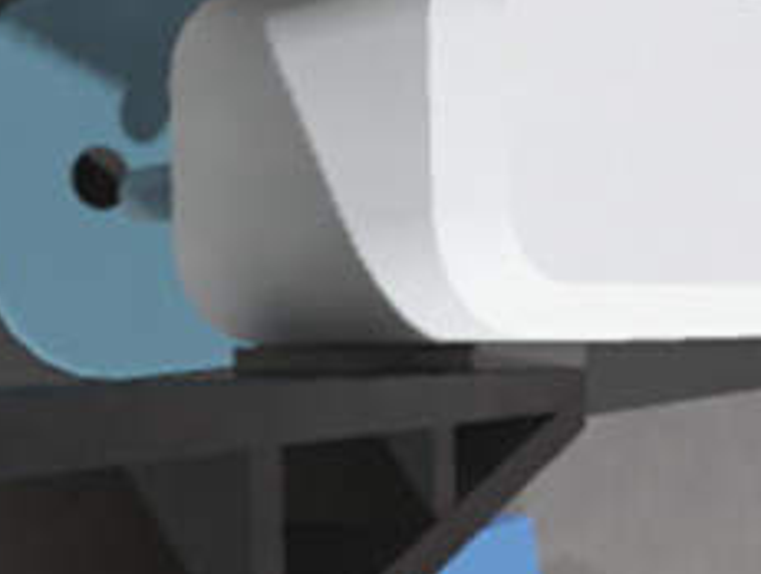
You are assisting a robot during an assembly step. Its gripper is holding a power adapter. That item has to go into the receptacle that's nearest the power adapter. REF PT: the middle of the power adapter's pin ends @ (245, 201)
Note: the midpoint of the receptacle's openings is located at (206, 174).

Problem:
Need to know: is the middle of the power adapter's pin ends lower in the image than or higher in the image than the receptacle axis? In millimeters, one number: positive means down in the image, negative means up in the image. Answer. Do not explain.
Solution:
2.7

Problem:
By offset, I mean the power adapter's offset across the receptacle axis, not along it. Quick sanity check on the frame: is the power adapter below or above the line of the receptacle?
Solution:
Below

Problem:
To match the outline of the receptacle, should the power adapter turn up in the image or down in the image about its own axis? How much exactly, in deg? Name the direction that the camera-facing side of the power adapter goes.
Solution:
5° down

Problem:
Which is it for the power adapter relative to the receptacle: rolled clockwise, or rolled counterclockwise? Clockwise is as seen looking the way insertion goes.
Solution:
clockwise

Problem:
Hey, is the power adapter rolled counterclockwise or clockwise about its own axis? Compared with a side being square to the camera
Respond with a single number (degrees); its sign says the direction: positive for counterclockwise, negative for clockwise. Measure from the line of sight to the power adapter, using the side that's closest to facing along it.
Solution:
-9

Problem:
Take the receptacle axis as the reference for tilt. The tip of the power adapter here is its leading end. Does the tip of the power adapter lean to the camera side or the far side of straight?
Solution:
It leans to the camera side, by 4°.

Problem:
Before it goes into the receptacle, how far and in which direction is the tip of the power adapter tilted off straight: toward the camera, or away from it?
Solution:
4° toward the camera

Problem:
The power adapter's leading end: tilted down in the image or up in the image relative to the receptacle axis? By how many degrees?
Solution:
1° up
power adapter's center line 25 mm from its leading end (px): (446, 173)
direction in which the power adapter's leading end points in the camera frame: [-0.67, 0.02, 0.74]
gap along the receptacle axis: 5.8 mm
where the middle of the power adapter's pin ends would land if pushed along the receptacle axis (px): (209, 206)
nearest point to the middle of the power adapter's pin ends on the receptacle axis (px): (241, 167)
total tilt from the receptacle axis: 4°
